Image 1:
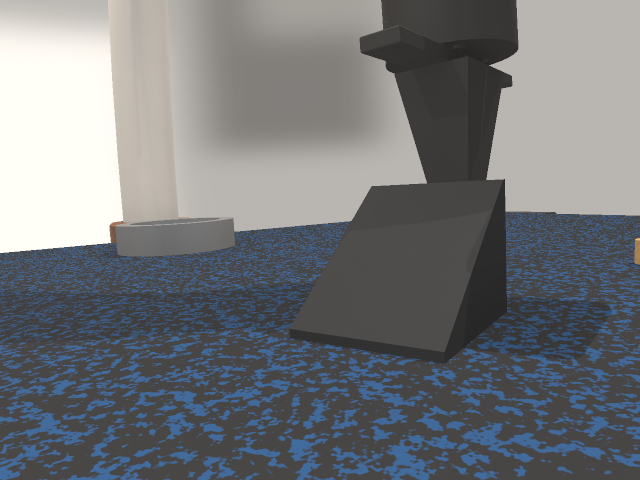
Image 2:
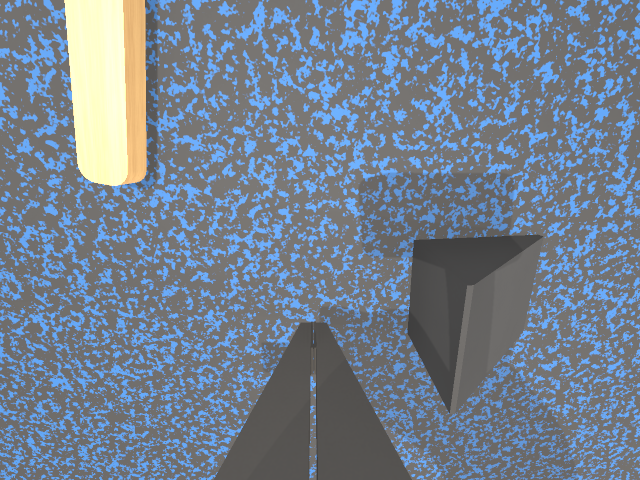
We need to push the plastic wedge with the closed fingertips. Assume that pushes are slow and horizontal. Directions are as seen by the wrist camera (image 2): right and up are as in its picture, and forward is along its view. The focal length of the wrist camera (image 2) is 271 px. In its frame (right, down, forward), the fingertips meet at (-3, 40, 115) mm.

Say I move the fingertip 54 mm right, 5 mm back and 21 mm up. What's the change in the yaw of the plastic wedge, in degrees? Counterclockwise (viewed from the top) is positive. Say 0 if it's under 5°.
-6
